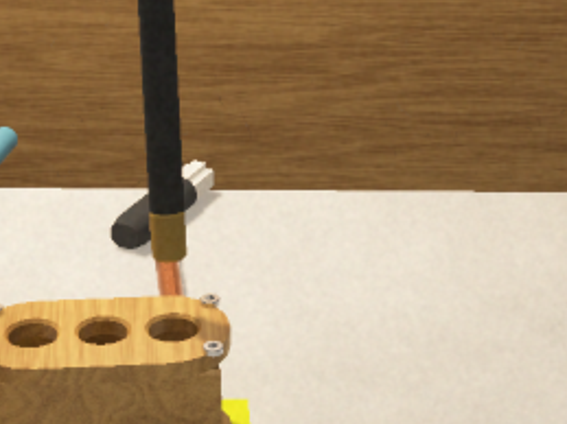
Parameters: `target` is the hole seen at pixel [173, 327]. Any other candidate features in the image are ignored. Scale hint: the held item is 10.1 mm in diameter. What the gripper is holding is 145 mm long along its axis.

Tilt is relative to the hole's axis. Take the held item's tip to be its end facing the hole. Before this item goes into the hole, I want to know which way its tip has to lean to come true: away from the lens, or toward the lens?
Away from the lens

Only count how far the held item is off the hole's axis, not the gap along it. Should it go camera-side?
Yes.

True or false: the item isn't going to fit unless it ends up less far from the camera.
True
